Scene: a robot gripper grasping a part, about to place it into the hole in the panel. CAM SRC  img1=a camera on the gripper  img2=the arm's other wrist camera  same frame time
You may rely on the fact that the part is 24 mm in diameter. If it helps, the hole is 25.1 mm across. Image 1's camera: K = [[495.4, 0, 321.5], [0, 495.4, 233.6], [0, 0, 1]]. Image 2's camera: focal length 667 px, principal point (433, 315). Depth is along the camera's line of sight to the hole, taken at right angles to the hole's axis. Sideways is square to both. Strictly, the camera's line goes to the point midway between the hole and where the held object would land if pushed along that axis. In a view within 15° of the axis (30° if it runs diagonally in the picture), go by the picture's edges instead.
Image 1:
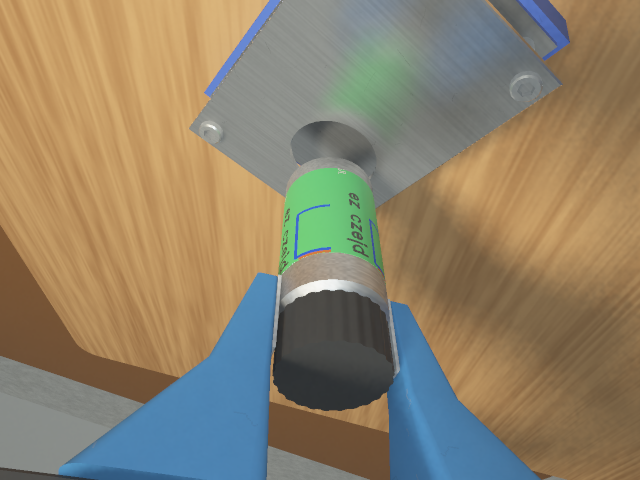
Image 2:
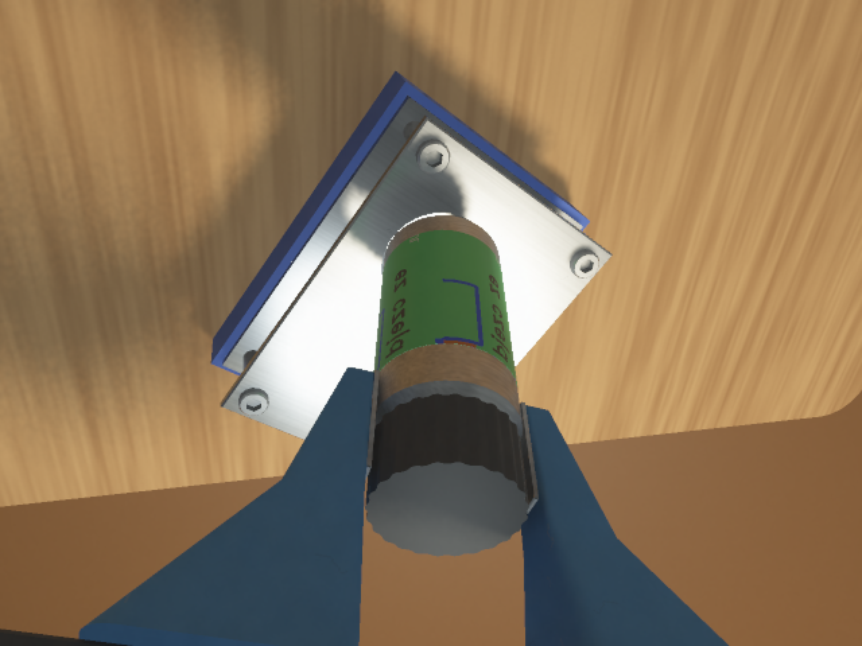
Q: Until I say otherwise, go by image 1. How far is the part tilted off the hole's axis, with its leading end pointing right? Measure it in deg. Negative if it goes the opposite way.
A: -11

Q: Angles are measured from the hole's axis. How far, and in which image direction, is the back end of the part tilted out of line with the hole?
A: 11° to the right

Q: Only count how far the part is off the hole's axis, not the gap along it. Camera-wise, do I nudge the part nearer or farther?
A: nearer

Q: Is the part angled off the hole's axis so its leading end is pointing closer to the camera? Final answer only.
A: no

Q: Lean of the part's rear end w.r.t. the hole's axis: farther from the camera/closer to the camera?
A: closer
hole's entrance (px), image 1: (332, 158)
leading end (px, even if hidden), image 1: (329, 190)
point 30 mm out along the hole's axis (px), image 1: (306, 236)
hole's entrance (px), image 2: (436, 265)
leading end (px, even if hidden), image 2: (441, 259)
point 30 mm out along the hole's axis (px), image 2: (475, 337)
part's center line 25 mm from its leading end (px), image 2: (443, 339)
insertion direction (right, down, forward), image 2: [-0.23, -0.50, 0.83]
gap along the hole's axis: 8 mm
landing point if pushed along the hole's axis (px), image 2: (433, 244)
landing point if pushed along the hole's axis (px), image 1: (334, 172)

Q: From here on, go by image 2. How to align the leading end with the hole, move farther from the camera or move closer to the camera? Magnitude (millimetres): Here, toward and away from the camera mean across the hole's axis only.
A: 5 mm farther

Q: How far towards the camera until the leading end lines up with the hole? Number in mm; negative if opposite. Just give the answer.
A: -5
